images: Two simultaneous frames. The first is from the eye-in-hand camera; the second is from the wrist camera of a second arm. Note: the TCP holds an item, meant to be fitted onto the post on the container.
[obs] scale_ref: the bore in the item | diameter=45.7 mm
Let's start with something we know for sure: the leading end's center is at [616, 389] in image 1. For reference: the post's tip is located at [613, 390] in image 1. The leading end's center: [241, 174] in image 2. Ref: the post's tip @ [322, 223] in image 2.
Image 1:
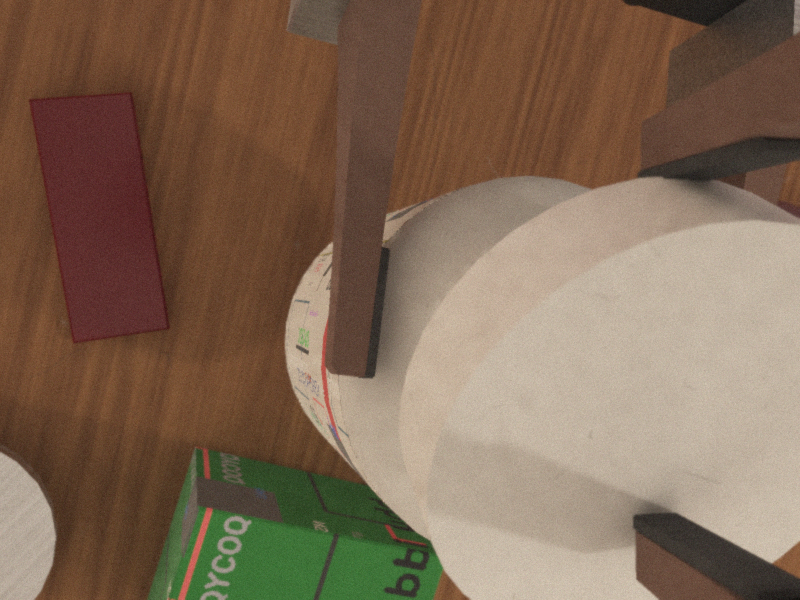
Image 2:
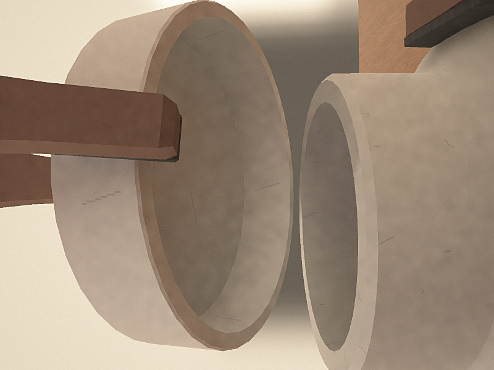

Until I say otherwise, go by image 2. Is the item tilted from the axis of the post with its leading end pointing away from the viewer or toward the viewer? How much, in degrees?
Toward, 27°
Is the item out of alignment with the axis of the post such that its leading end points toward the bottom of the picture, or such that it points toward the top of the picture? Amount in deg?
Up, 1°
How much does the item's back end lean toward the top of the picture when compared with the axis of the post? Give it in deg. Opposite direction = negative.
-1
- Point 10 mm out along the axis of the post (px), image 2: [258, 225]
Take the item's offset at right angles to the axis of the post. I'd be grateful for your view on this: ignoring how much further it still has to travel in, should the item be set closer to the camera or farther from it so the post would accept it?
farther
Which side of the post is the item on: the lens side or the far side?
the lens side
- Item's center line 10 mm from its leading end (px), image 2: [184, 178]
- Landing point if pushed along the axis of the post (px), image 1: [561, 376]
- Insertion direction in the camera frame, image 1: [-0.28, -0.02, 0.96]
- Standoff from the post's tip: 12 mm
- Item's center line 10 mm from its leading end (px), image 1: [663, 446]
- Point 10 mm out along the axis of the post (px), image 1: [660, 402]
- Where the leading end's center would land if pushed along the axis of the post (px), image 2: [323, 173]
